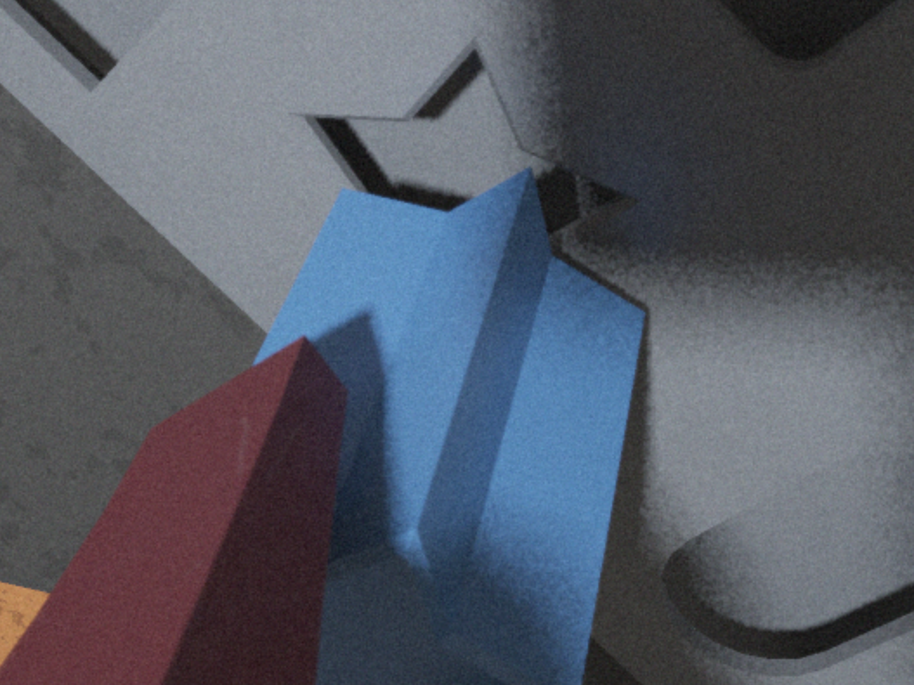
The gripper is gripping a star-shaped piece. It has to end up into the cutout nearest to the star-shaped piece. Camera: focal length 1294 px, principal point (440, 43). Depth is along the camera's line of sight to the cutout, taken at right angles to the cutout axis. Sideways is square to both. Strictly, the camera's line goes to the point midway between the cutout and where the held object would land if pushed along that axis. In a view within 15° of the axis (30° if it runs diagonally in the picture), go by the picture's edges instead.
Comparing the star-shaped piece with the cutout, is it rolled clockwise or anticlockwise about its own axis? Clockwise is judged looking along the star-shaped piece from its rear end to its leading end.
Clockwise
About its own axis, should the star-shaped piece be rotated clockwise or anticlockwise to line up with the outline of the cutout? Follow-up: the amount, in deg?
Anticlockwise, 13 degrees
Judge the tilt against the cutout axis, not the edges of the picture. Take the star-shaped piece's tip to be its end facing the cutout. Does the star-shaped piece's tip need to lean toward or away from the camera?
It needs to lean away from the camera.
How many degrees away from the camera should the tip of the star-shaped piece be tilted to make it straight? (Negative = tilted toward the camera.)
6°
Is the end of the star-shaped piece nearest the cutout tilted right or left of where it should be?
left
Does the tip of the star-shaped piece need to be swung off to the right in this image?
Yes.
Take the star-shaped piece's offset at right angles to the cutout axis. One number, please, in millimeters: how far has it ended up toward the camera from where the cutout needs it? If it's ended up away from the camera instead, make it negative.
-5.0 mm
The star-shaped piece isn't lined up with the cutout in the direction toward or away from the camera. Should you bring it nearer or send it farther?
Nearer
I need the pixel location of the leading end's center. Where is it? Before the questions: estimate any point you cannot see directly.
(478, 279)
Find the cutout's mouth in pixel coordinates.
(452, 205)
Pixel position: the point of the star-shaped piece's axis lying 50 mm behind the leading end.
(353, 653)
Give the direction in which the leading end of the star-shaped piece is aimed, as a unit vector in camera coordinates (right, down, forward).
[0.25, -0.52, 0.82]
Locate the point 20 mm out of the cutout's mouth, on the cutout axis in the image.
(402, 300)
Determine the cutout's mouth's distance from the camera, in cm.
16.0 cm
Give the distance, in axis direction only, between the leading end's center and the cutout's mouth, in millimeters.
4.2 mm
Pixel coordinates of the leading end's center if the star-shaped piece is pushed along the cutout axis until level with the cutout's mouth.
(487, 259)
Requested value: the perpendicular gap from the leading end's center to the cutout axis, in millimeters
8.4 mm
